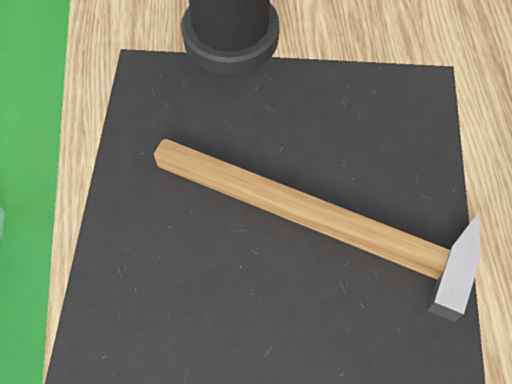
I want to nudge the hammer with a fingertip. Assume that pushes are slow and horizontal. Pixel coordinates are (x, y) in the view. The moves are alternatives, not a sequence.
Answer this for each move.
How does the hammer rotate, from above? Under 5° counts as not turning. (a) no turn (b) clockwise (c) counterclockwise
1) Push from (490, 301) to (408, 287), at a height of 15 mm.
b
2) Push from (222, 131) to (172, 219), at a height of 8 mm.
c
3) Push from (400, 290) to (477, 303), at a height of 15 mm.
c
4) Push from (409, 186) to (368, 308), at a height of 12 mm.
c
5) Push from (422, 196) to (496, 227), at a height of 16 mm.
b
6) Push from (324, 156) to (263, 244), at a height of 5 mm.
c
